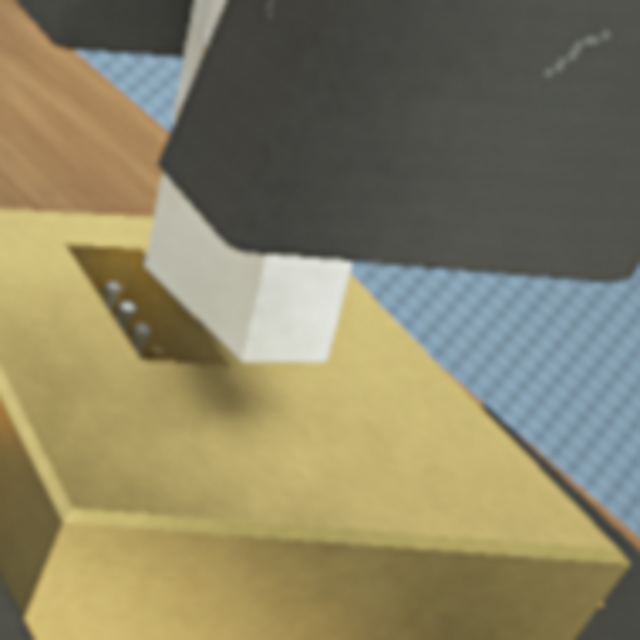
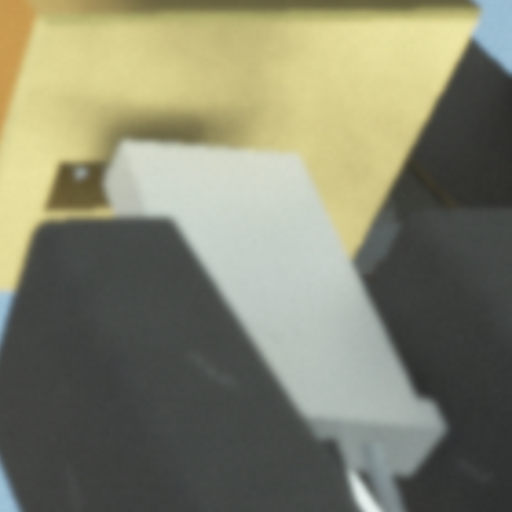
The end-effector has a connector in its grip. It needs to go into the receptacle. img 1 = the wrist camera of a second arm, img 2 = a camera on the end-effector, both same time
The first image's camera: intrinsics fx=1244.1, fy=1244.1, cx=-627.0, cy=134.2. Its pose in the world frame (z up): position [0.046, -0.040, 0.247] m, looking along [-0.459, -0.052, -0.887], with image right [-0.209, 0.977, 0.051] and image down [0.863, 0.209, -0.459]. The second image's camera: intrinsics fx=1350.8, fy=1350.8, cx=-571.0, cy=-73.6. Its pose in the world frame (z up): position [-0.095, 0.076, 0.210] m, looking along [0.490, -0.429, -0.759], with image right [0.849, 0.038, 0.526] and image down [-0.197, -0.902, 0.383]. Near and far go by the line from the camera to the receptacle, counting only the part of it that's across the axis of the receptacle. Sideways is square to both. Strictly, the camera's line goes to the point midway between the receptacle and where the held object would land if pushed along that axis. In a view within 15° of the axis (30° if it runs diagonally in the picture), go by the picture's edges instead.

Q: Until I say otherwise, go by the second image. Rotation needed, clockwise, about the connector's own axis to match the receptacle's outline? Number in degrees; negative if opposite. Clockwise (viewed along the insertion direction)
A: 0

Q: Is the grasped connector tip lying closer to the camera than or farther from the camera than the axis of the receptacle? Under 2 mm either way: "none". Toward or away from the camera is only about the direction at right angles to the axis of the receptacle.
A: none

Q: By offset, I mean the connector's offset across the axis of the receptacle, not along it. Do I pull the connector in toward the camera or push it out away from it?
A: Push it out away from the camera, 1 mm.

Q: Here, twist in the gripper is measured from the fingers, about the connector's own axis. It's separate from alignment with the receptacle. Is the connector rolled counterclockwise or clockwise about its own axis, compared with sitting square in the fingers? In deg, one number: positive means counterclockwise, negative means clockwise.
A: 0
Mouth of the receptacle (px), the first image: [141, 300]
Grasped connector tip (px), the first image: [228, 313]
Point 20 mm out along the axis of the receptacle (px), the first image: [239, 51]
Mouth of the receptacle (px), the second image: [134, 185]
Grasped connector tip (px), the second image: [198, 166]
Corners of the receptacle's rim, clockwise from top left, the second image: [58, 161], [229, 158], [207, 209], [41, 211]
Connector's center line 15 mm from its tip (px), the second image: [262, 326]
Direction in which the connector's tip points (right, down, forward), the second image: [0.14, -0.62, 0.77]
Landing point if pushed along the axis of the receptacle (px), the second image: [188, 151]
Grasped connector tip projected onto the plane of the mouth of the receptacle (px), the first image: [219, 333]

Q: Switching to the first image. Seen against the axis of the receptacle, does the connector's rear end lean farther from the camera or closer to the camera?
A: Farther
